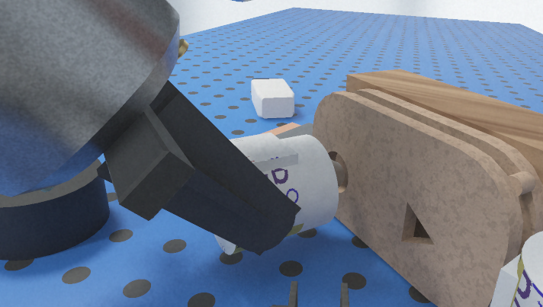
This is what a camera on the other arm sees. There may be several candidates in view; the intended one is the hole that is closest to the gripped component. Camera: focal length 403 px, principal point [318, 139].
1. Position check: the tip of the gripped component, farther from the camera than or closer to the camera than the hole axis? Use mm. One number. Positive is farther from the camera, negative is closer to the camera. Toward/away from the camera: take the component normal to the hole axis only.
-7.6
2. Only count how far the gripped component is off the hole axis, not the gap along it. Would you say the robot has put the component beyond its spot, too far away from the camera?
No
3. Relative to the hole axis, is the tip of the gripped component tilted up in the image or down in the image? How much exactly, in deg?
0°
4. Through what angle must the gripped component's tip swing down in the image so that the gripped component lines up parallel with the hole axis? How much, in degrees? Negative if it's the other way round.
0
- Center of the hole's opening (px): [335, 171]
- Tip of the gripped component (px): [338, 173]
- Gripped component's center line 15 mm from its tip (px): [300, 182]
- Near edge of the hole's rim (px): [347, 169]
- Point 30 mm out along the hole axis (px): [260, 190]
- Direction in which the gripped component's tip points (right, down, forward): [0.85, -0.16, 0.51]
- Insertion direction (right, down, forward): [0.85, -0.16, 0.51]
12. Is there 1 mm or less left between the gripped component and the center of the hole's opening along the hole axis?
No
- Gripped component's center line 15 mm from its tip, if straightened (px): [300, 182]
